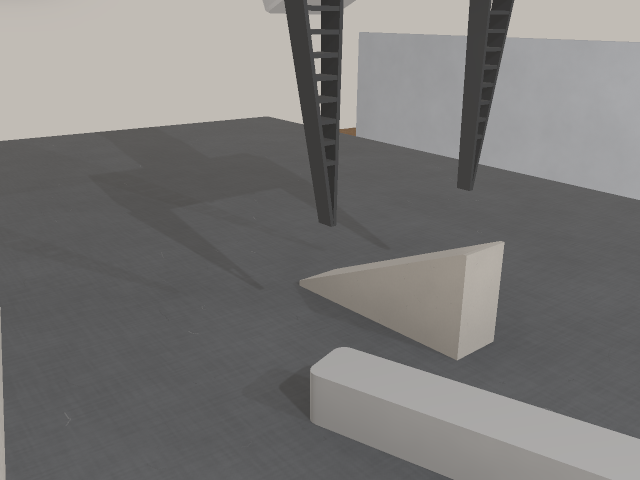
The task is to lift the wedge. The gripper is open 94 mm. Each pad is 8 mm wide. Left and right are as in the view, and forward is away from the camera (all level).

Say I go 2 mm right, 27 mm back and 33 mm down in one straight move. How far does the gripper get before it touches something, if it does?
All the way
